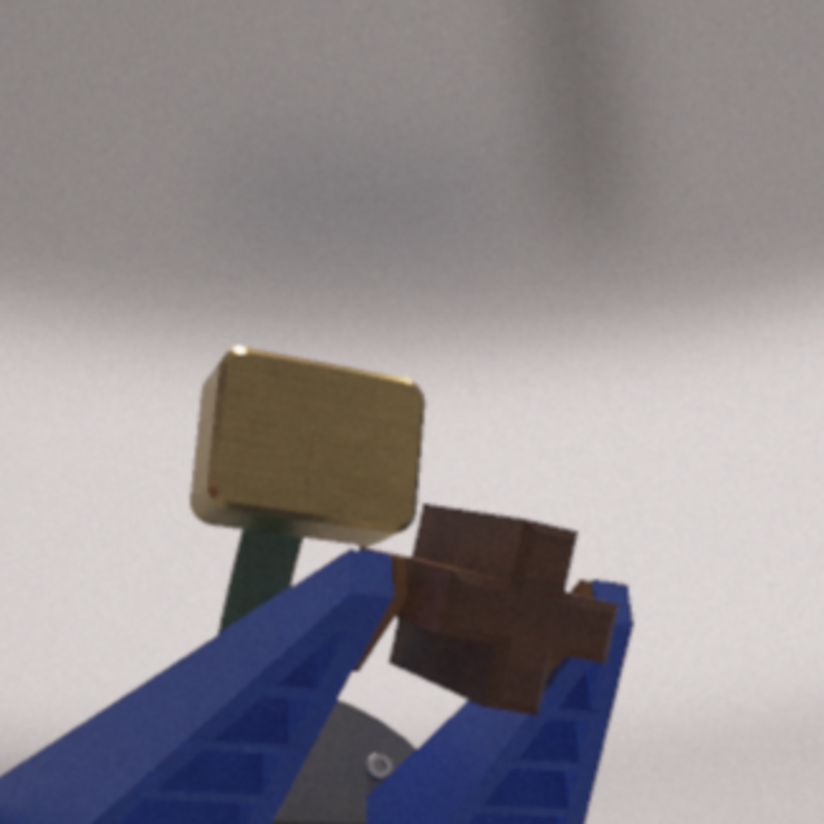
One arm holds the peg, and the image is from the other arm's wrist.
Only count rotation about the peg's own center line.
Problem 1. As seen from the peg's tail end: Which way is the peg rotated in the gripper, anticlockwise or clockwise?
anticlockwise
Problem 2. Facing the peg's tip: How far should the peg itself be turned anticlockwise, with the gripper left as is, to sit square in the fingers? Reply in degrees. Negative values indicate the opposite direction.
5
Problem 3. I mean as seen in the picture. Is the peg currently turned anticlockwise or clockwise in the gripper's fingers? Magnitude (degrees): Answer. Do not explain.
clockwise, 5 degrees
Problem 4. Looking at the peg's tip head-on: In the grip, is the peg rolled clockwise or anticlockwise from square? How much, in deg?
clockwise, 5 degrees
